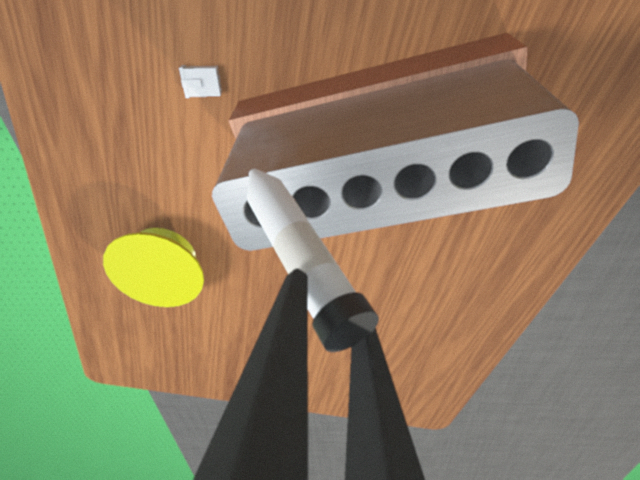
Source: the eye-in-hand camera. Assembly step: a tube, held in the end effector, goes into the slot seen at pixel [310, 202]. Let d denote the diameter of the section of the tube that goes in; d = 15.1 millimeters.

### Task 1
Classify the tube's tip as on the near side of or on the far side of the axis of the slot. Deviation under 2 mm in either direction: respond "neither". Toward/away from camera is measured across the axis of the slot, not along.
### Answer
near side
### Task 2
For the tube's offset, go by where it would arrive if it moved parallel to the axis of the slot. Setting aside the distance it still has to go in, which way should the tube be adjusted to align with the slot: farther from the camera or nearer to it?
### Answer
Farther
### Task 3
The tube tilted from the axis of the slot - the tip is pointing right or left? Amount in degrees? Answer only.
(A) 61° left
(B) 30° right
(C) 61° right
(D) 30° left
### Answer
D
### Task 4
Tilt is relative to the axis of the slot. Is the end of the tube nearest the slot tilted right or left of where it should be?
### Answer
left
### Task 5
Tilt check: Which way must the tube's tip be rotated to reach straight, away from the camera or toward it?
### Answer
The tip must be rotated 3° away from the camera.
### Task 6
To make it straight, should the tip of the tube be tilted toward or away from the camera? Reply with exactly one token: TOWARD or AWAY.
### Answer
AWAY
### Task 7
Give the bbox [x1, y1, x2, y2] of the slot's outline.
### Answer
[291, 186, 329, 218]
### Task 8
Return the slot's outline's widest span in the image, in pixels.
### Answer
38 px
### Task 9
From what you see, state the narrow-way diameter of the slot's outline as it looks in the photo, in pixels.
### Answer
32 px
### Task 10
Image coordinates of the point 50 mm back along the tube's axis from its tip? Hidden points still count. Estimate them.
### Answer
(306,258)
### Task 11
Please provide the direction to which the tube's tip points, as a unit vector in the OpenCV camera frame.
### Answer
[-0.44, -0.67, 0.60]
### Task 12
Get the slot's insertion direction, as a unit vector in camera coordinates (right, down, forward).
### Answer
[0.04, -0.63, 0.78]
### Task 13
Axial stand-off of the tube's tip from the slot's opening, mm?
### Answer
3 mm
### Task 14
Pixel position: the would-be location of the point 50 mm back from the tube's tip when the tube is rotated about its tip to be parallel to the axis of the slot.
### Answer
(227,252)
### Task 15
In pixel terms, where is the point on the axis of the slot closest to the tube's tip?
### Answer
(310,206)
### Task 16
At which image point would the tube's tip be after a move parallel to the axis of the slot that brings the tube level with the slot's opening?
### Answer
(254,169)
